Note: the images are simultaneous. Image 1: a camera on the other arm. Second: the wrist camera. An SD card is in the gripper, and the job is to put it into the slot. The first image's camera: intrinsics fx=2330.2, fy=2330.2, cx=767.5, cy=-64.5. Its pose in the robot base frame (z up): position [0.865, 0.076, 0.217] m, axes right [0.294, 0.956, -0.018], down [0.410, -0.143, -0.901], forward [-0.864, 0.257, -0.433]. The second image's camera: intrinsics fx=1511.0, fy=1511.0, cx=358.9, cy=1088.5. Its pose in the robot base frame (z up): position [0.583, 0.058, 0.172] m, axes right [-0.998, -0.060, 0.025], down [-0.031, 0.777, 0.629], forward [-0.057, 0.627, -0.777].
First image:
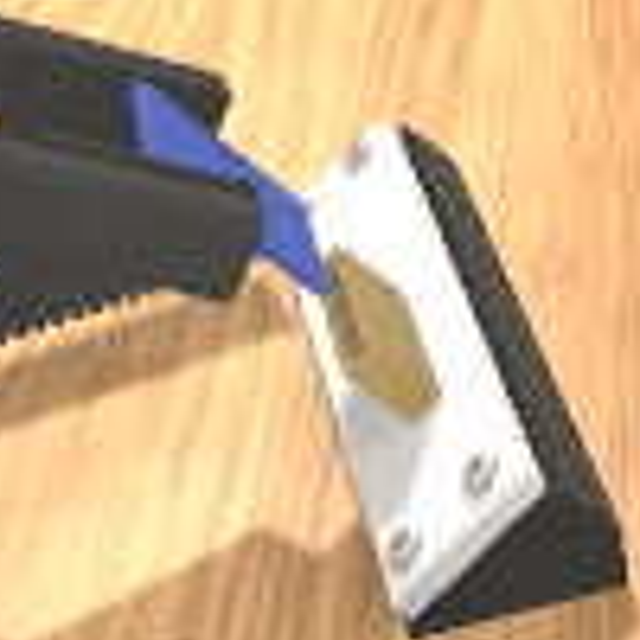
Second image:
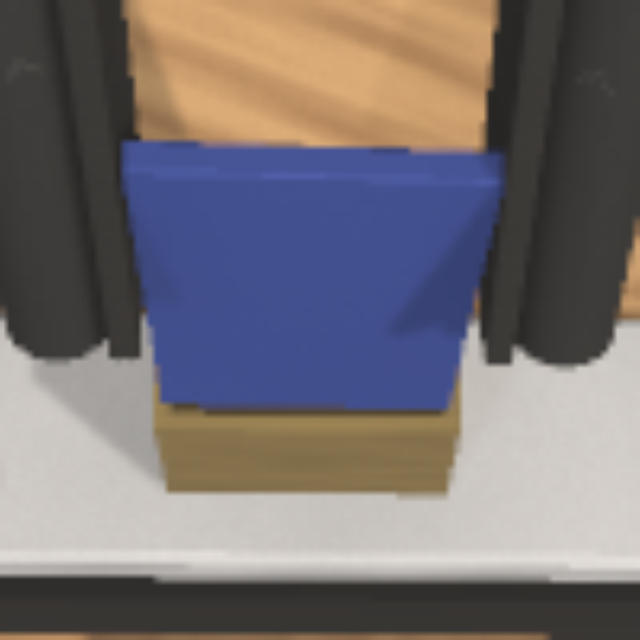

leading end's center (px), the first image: (312,250)
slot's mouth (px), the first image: (340,308)
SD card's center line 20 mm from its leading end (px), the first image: (208,171)
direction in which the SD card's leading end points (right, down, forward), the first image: [0.62, 0.61, 0.50]
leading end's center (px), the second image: (305,395)
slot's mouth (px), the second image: (307,398)
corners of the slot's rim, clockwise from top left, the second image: (168,380), (444,383), (444,417), (168,413)
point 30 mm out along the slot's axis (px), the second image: (305,198)
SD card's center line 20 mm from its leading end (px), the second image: (310,265)
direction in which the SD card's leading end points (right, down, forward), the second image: [-0.05, 0.00, 1.00]
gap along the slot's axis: 9.9 mm
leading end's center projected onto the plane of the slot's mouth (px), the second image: (306,447)
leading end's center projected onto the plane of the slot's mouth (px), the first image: (363,286)
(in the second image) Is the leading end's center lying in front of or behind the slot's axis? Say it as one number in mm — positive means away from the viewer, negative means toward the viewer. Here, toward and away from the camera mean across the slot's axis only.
-4.5
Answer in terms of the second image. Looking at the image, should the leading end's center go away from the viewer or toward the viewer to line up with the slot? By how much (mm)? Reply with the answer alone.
4.5 mm away
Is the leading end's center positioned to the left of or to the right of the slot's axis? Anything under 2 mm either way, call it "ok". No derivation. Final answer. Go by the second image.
ok
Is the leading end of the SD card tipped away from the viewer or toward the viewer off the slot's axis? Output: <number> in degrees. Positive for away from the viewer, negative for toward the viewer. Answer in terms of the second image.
+1
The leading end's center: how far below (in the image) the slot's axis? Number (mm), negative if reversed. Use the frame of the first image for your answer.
-4.2
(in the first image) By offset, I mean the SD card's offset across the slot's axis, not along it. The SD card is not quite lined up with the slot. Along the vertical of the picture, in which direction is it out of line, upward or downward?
Upward
